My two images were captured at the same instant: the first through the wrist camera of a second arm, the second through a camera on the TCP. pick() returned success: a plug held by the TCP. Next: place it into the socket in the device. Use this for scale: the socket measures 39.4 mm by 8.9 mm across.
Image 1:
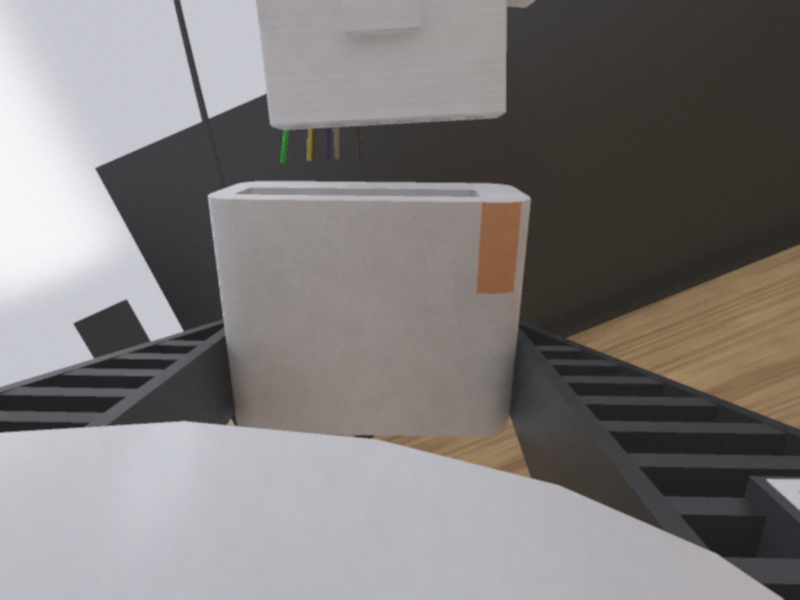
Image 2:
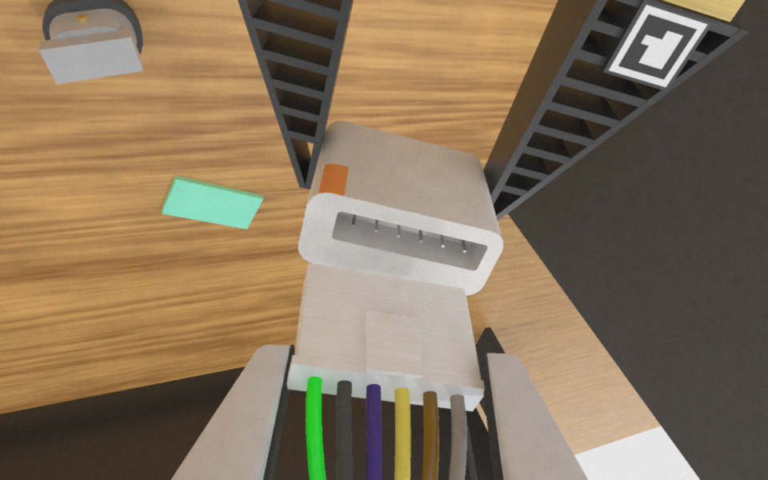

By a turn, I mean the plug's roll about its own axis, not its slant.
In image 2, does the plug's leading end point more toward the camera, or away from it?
away
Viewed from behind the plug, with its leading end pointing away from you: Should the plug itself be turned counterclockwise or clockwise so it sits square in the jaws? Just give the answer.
counterclockwise
